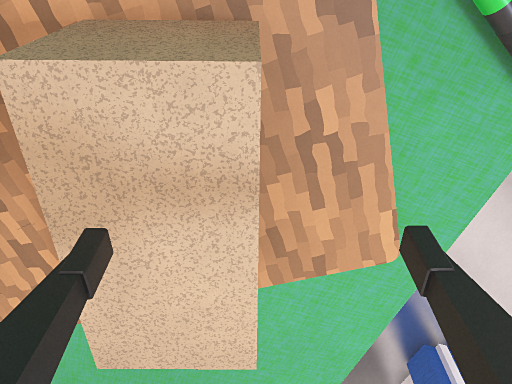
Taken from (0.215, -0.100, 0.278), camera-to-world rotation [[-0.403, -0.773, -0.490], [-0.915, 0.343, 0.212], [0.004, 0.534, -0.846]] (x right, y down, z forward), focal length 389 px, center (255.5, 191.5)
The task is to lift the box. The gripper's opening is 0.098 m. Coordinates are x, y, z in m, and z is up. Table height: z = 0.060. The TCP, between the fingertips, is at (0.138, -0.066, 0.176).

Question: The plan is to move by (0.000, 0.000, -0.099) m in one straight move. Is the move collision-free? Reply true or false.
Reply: false

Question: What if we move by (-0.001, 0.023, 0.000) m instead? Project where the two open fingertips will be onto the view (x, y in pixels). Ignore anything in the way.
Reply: (58, 263) and (336, 261)
